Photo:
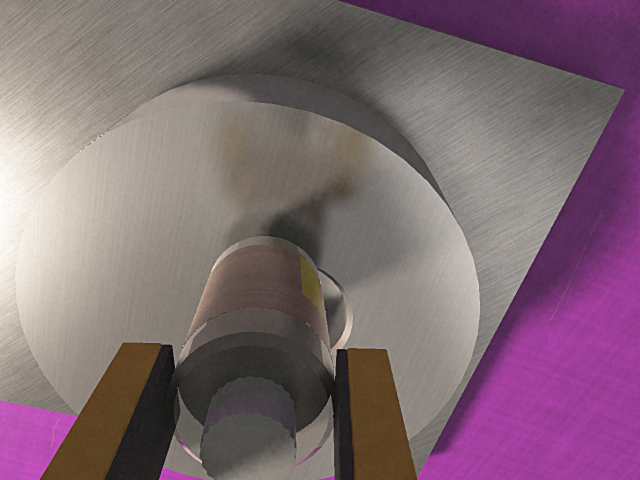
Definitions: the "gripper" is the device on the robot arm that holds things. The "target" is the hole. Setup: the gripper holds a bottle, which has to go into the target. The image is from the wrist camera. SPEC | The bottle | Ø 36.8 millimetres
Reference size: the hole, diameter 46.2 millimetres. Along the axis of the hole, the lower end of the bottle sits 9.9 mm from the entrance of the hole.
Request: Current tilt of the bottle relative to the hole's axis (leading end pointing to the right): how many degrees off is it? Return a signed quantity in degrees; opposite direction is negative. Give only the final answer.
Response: -2
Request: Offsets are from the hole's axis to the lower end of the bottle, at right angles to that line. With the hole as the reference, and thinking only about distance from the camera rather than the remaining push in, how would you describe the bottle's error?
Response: Closer to the camera than the target
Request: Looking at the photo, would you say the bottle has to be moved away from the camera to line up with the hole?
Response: Yes
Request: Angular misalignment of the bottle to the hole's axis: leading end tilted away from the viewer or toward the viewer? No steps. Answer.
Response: away
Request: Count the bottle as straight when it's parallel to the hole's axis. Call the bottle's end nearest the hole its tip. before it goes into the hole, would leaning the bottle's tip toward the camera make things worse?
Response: no
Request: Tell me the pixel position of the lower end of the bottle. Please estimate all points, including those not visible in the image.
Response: [265, 286]
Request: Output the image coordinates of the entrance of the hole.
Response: [284, 319]
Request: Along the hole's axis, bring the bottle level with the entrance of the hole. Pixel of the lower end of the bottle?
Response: [268, 271]
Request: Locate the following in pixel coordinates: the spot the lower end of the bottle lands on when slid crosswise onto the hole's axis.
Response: [282, 335]
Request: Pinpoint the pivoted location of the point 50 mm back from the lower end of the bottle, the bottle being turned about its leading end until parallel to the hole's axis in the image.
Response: [245, 395]
